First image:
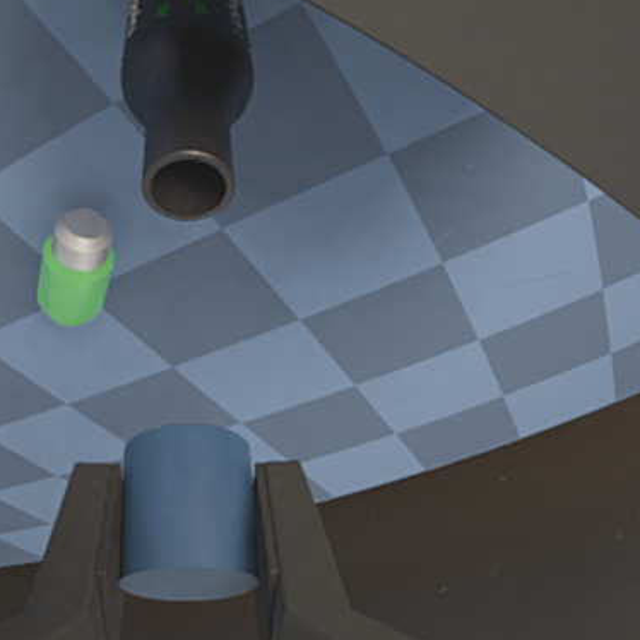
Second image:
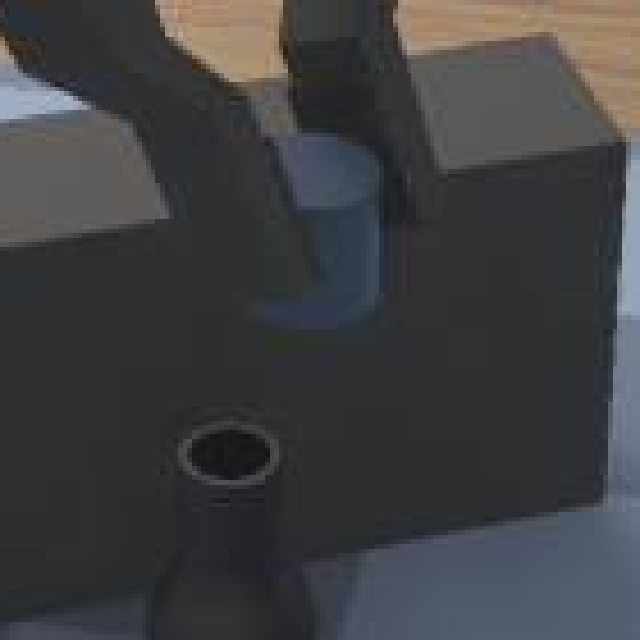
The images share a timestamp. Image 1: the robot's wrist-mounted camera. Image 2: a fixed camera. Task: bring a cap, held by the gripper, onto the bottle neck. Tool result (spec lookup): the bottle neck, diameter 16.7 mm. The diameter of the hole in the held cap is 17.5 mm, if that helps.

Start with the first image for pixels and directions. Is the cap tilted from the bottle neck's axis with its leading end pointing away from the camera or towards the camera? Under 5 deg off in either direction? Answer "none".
none
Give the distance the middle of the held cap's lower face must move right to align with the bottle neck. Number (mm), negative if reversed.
0.4
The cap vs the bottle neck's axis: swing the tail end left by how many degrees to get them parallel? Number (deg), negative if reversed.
0
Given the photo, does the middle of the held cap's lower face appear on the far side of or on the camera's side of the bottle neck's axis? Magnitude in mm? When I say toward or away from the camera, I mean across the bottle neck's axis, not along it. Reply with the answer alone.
18.4 mm to the far side
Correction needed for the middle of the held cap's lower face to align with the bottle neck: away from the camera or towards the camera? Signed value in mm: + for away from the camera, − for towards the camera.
-18.4
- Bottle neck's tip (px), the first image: (188, 189)
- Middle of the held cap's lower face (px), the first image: (187, 451)
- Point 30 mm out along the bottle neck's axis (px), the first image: (189, 325)
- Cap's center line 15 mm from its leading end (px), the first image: (188, 540)
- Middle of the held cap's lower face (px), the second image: (310, 292)
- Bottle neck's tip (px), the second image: (230, 453)
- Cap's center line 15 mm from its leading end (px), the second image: (311, 209)
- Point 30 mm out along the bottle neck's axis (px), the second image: (227, 302)
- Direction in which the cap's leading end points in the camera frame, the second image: [-0.03, 0.77, 0.63]
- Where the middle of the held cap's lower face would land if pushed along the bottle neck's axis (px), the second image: (309, 504)
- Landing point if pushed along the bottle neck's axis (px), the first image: (186, 259)
